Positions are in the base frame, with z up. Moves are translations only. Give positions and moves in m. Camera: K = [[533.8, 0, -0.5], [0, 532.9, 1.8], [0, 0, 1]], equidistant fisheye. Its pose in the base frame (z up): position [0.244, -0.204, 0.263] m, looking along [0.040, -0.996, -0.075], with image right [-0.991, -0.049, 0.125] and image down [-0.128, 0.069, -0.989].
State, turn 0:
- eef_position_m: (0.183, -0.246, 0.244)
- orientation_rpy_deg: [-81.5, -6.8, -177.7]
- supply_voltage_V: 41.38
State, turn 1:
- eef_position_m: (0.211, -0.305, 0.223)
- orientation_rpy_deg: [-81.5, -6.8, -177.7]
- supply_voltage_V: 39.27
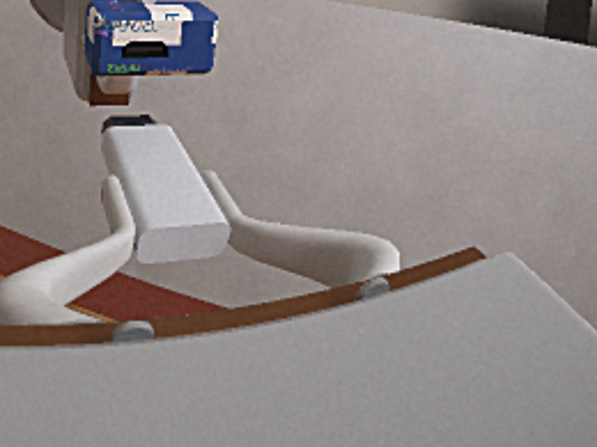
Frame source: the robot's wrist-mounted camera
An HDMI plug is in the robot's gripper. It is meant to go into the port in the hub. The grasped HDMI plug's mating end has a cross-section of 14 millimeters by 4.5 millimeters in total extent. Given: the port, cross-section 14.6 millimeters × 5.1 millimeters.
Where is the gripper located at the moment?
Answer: (0.211, -0.305, 0.223)

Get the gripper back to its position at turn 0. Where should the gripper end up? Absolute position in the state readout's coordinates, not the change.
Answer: (0.183, -0.246, 0.244)

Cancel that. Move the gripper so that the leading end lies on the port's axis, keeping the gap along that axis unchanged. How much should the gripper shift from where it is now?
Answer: (-0.009, 0.001, 0.012)

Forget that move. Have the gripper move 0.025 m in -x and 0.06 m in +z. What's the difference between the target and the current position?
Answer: (-0.025, 0.000, 0.060)
